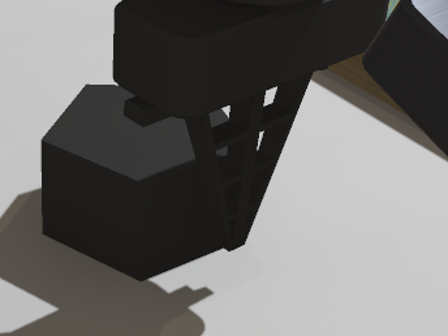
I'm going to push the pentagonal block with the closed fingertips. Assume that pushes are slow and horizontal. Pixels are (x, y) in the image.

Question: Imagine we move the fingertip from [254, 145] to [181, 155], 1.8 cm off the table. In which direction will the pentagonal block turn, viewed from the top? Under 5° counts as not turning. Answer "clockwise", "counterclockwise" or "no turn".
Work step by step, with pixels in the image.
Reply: In the image, it goes mostly left.
The center of mass is at [143, 174]. Projected to the push's height, it's at [142, 180].
The push's line passes above the center of mass.
Pushing left, above the center of mass, turns it counterclockwise.
Answer: counterclockwise
